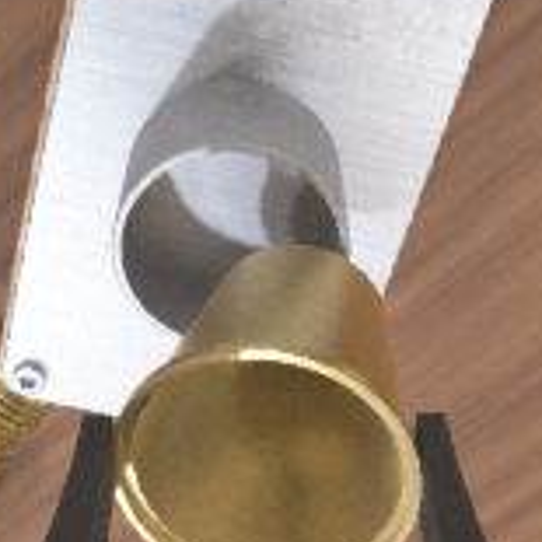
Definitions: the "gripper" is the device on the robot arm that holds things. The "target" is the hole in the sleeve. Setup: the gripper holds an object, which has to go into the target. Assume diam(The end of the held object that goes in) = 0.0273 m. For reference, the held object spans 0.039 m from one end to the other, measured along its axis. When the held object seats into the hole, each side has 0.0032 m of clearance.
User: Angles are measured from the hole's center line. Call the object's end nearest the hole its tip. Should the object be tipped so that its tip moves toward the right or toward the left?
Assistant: Its tip should move toward the left.
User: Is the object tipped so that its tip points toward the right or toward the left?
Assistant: Its tip points toward the right.
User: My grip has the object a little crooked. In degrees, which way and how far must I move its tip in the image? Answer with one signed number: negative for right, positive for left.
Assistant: 8°
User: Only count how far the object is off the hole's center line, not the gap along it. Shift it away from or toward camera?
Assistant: Toward
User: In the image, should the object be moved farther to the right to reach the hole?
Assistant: No
